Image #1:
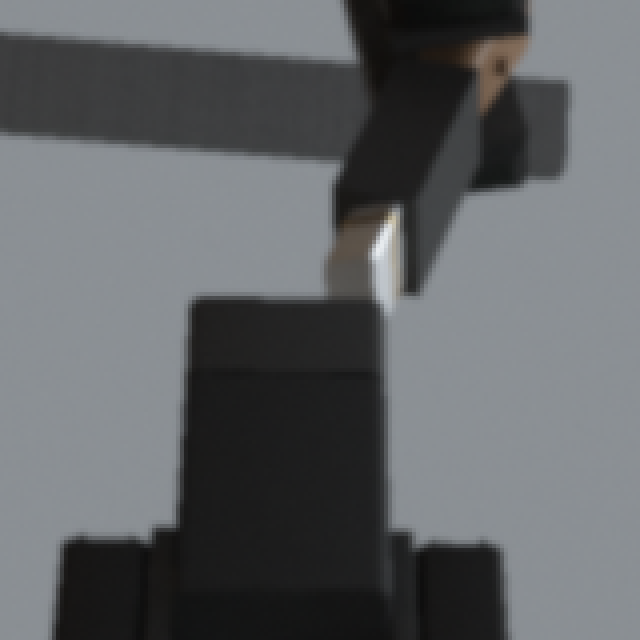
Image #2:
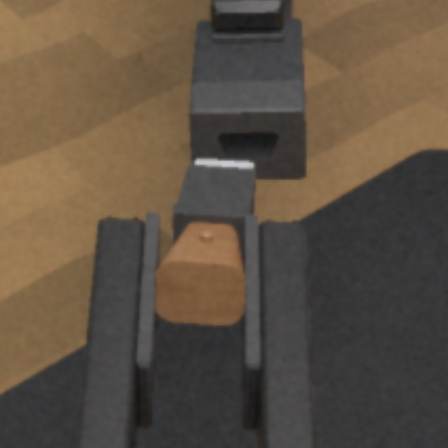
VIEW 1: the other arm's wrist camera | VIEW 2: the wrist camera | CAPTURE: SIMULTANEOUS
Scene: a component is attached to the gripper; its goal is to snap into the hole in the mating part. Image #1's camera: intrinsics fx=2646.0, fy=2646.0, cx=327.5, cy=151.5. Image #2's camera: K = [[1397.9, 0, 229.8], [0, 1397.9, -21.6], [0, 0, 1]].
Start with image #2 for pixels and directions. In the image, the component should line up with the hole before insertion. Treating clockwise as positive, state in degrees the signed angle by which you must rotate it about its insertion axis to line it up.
-4°

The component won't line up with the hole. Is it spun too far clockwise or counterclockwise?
It's spun 4° too far clockwise.

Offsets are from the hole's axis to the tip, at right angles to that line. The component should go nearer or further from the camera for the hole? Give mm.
Further, 4.1 mm.

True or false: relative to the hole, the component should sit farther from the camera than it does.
True

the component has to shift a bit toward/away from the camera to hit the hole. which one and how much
away, 4.1 mm

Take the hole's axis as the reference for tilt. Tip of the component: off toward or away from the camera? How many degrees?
Away, 17°

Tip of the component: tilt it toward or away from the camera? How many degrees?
Toward, 17°

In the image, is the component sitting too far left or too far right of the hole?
Left

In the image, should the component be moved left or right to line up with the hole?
Right

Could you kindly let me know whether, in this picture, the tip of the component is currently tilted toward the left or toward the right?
The tip is tilted toward the right.

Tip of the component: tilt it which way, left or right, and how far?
3° to the left

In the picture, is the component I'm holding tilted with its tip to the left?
No
